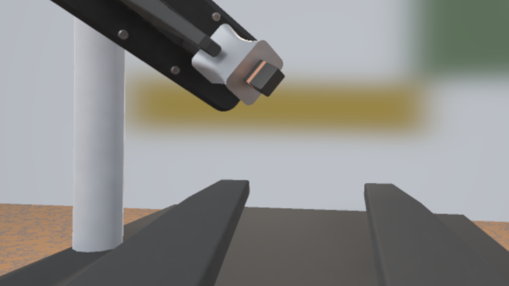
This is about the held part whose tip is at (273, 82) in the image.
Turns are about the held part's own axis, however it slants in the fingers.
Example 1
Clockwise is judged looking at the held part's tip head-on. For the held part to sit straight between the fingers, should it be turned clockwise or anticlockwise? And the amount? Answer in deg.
5 deg anticlockwise
